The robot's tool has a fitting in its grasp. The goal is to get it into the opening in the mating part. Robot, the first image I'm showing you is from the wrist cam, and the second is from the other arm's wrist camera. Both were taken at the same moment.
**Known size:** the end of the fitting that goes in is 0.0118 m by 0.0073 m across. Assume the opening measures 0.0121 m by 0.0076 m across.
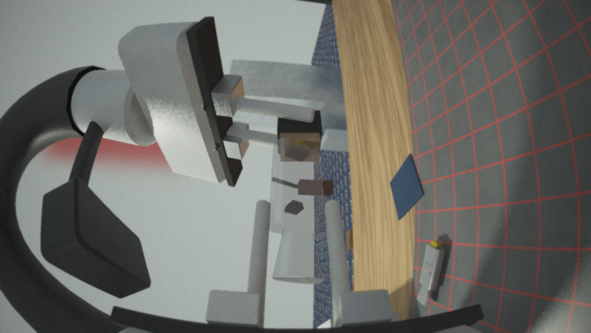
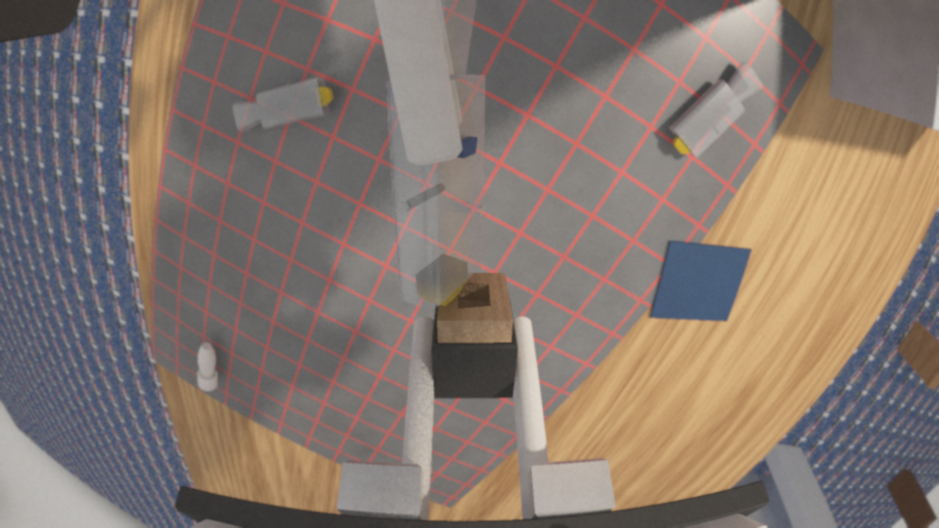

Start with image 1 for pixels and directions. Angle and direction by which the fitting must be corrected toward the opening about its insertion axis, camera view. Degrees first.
29.0° counterclockwise
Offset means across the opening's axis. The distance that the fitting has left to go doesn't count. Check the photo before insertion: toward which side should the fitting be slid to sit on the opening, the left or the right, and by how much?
The right, 1 mm
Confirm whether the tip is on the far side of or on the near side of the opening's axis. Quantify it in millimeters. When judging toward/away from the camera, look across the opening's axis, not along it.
7 mm to the near side
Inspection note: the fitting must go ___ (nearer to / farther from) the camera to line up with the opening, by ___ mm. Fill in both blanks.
Farther from, 7 mm
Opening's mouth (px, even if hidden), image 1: (299, 151)
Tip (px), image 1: (296, 143)
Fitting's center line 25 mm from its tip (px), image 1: (297, 182)
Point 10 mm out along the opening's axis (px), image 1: (299, 166)
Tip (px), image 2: (444, 297)
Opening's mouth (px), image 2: (474, 294)
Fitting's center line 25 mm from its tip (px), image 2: (441, 197)
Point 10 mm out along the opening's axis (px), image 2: (474, 257)
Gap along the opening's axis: 0 mm
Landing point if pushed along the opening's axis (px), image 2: (444, 298)
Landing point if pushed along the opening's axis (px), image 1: (296, 142)
